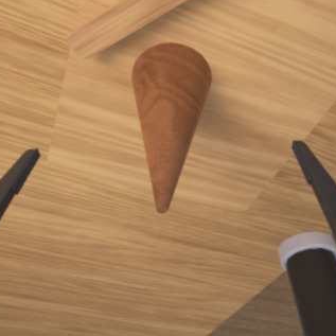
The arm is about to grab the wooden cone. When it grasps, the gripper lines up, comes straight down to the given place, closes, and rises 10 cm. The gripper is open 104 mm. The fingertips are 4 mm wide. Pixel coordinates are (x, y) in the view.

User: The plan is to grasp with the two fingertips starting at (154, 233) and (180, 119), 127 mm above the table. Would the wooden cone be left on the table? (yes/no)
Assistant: no
